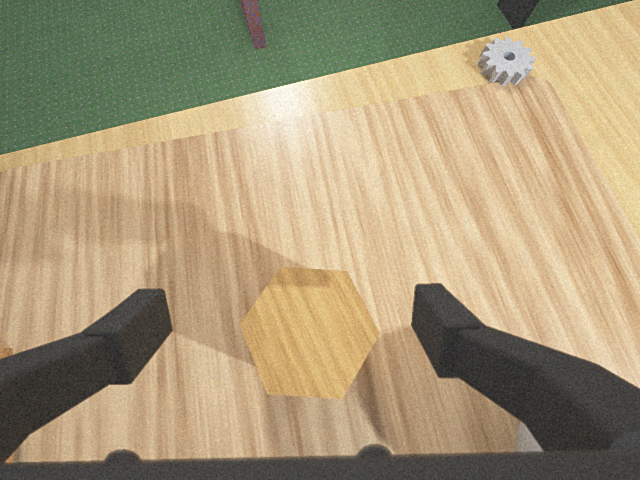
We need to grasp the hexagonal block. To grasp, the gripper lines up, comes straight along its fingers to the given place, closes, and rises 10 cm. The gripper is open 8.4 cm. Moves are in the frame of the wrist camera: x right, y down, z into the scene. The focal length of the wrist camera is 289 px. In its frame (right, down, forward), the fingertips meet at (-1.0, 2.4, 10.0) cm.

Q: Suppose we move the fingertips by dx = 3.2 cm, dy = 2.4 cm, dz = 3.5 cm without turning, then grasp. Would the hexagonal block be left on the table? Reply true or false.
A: true

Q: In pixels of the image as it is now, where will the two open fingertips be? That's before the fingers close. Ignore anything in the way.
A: (277, 342) and (456, 339)

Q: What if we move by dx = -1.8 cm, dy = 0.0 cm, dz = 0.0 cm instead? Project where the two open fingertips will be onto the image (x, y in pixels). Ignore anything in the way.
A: (116, 310) and (359, 305)

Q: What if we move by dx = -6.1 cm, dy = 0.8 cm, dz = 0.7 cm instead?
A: (14, 328) and (241, 323)

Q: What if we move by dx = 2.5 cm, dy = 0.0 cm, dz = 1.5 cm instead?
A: (252, 301) and (463, 297)

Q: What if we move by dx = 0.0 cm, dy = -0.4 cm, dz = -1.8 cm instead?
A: (135, 313) and (433, 308)
